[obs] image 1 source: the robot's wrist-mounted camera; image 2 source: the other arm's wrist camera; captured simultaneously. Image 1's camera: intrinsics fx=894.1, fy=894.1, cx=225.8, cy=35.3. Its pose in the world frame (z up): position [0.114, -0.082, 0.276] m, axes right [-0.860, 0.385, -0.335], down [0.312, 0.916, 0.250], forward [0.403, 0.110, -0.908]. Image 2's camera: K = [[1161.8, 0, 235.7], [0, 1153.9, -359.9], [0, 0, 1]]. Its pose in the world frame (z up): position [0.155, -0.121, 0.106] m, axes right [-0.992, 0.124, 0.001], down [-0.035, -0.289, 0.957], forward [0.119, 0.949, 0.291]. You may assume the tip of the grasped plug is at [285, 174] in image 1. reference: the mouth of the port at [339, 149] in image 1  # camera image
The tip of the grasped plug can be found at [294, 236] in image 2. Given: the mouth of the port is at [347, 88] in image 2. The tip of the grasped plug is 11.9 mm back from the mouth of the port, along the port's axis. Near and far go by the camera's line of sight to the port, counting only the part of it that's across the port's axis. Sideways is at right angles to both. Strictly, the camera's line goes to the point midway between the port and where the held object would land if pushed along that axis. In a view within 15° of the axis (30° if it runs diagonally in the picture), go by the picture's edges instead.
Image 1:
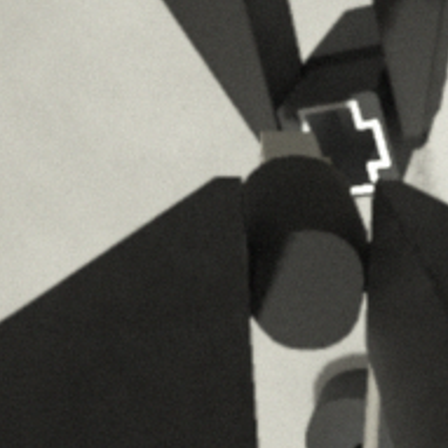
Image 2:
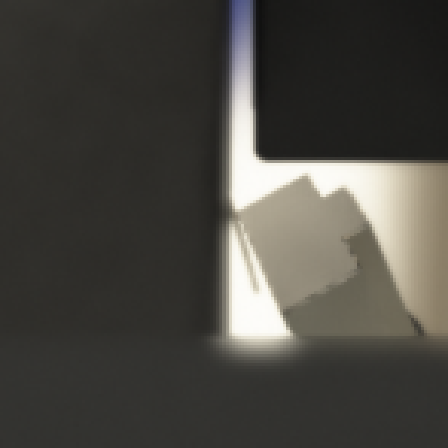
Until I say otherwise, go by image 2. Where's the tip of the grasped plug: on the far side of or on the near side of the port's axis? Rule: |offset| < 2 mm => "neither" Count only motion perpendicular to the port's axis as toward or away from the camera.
Near side
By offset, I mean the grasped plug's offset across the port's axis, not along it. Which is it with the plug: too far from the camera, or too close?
Too close to the camera, 2.7 mm.
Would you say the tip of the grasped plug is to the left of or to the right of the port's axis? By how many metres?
0.0036 m left
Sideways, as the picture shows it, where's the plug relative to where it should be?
Too far left
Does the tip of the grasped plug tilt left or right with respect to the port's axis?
Left
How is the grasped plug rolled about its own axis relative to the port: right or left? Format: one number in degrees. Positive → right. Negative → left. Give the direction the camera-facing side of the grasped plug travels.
17.7
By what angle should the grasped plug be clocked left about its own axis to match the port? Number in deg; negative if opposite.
17.7
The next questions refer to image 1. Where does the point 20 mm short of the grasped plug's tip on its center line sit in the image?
[297, 238]
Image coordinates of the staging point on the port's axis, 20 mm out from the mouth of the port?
[302, 217]
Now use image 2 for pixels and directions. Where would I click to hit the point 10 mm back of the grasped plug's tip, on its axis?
[337, 331]
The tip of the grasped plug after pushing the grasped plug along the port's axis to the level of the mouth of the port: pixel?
[297, 110]
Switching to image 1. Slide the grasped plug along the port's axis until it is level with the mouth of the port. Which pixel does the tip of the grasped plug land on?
[308, 138]
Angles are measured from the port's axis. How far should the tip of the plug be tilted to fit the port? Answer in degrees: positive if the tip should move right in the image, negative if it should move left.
+13.8°
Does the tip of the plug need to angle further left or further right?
Further right
